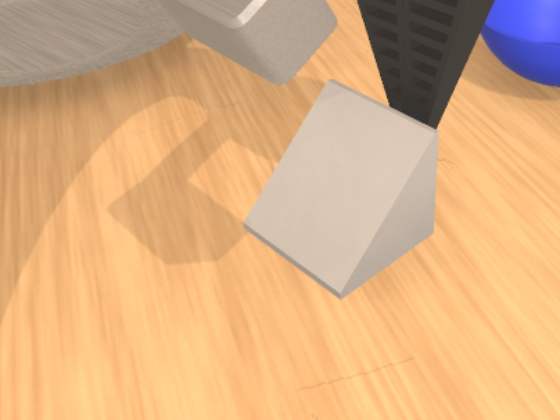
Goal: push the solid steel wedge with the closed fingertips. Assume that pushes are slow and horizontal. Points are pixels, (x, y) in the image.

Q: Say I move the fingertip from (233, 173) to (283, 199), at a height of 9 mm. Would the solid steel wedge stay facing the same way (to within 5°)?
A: No
